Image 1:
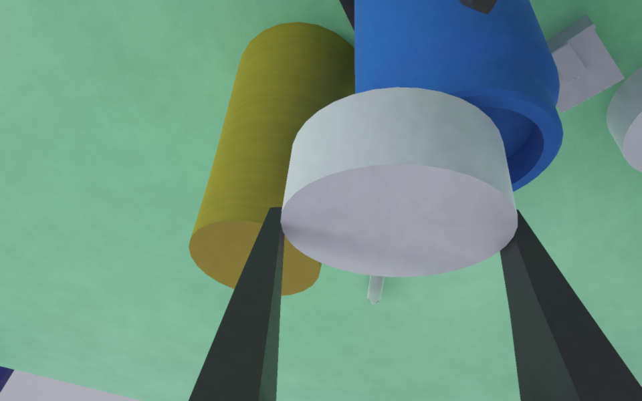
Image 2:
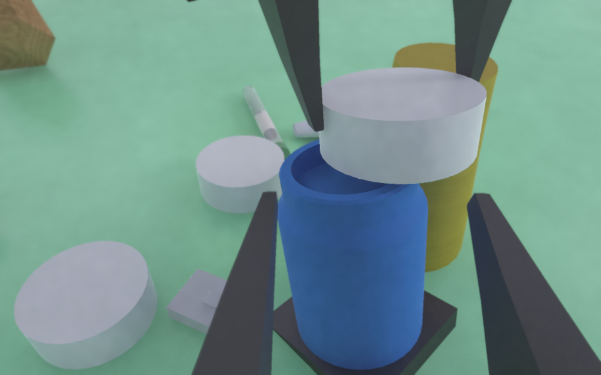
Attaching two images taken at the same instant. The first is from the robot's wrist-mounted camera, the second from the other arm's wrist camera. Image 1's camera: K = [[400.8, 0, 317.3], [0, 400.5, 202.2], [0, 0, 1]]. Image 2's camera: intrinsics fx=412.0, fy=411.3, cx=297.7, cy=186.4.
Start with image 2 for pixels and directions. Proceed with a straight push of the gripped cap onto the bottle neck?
Not yet. Tilt the gripped cap's back end 3 degrees left, pivoting on its leading end. Move the gripped cap 16.0 mm left and 6.3 mm closer to the camera. Then slide it straight on.

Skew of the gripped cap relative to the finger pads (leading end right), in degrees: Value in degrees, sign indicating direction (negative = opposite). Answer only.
-4
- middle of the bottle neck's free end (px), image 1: [460, 161]
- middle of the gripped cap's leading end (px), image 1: [392, 165]
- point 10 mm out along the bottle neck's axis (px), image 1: [466, 195]
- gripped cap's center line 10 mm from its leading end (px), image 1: [392, 198]
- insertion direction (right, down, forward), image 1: [0.04, -0.85, 0.53]
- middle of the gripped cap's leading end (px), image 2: [395, 145]
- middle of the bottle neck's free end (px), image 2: [347, 163]
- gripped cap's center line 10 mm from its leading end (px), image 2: [396, 117]
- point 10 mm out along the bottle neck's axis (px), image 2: [345, 135]
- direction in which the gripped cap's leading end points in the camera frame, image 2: [0.08, 0.86, 0.51]
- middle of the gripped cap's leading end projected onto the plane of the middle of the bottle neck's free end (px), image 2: [395, 151]
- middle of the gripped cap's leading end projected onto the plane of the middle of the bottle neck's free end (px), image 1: [392, 158]
